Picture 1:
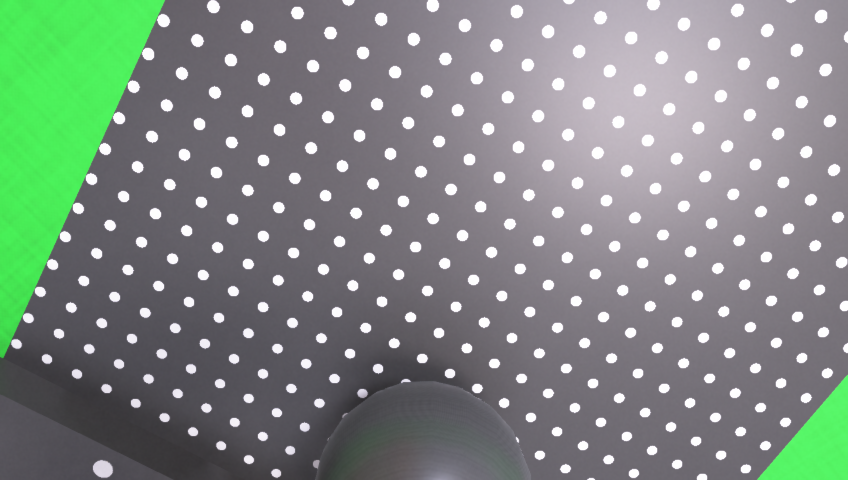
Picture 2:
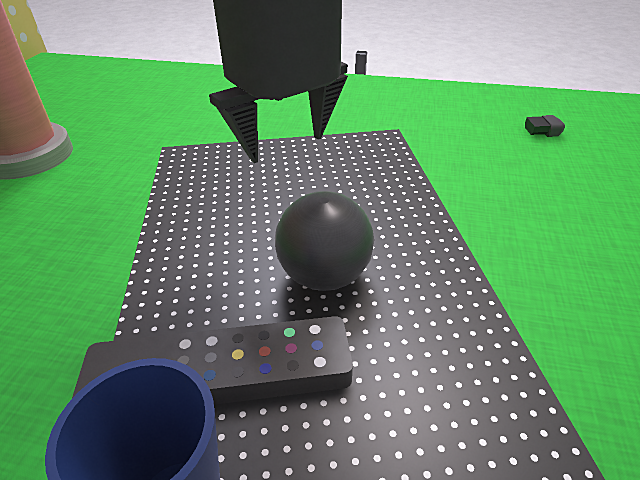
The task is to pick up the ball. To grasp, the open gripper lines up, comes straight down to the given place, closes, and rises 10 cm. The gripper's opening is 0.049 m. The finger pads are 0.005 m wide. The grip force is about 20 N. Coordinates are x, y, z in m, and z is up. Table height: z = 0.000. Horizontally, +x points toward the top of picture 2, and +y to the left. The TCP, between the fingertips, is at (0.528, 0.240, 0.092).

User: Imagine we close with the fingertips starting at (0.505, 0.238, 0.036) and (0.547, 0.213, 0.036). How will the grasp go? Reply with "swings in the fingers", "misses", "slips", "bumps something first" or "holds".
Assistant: bumps something first
